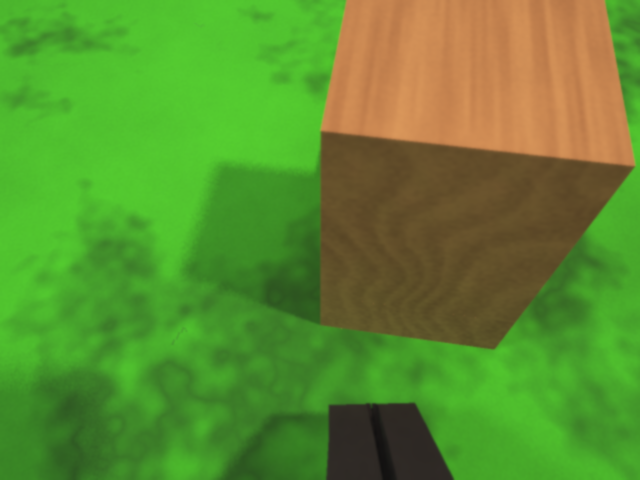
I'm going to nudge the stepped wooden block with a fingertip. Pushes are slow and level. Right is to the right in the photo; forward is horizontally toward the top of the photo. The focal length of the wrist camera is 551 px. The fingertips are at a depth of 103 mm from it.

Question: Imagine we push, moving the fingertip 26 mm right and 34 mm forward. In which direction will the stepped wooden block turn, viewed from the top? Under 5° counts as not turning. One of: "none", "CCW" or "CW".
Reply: CCW
